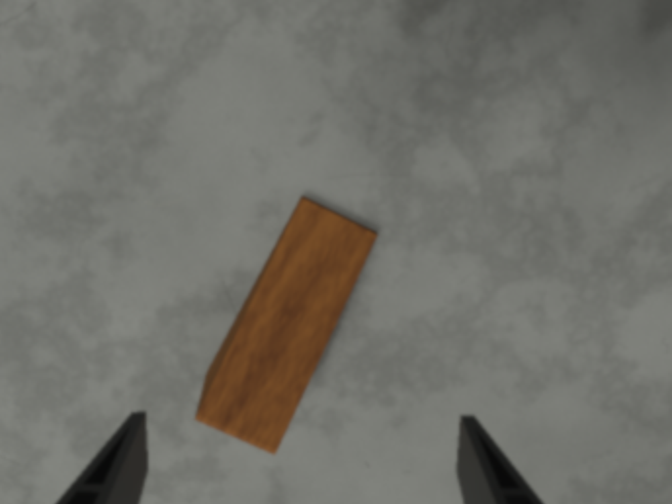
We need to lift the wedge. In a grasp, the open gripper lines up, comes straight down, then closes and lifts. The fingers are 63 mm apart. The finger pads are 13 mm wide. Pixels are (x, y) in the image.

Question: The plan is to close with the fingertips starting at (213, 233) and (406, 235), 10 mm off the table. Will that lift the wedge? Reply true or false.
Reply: false
